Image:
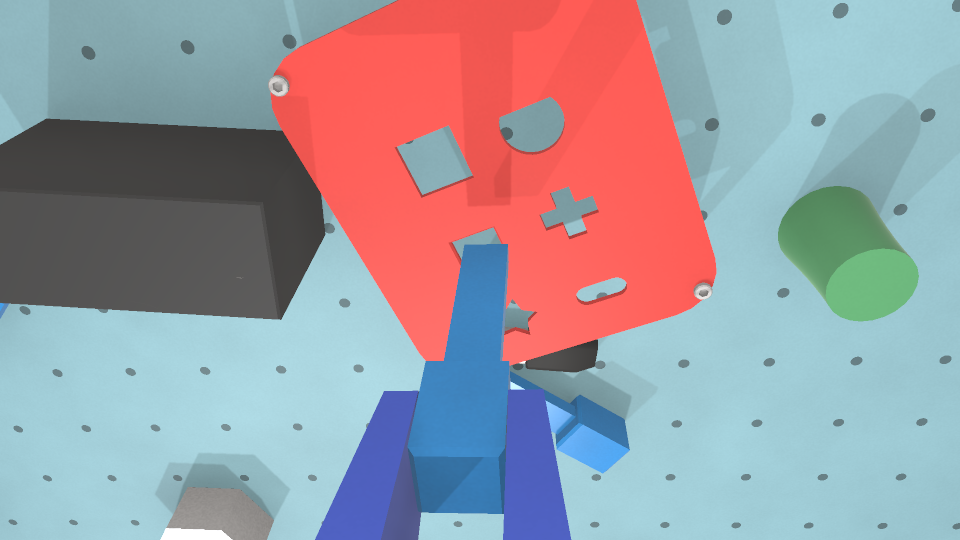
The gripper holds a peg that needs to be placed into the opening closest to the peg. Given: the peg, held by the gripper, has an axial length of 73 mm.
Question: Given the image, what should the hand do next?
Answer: Turn the peg 21 degrees counterclockwise, as seen from its tail end. Shift the peg 2.6 mm left and 4.6 mm to the far side. Then guide it straight in.

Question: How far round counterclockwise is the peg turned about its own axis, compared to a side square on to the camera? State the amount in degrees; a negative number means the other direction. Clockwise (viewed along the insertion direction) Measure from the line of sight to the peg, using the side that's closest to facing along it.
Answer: 9

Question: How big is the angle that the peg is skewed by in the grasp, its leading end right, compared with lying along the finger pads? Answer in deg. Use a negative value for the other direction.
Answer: 1

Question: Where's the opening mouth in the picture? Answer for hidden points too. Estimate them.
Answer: [477, 246]

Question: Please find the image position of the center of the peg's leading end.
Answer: [486, 252]

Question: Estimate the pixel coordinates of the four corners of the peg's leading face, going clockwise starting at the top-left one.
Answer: [467, 245], [505, 244], [506, 258], [468, 259]

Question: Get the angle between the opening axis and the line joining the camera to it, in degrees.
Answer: 30 degrees

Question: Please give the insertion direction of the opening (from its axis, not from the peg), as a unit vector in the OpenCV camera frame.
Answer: [0.06, -0.53, 0.85]

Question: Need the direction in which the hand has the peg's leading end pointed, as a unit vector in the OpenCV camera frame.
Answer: [0.07, -0.53, 0.85]

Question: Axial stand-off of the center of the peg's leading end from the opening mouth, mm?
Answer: 10.1 mm

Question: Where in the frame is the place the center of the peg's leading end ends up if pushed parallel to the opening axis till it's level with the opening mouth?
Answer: [488, 232]

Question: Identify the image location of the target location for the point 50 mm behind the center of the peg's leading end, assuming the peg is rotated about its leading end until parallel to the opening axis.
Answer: [473, 389]
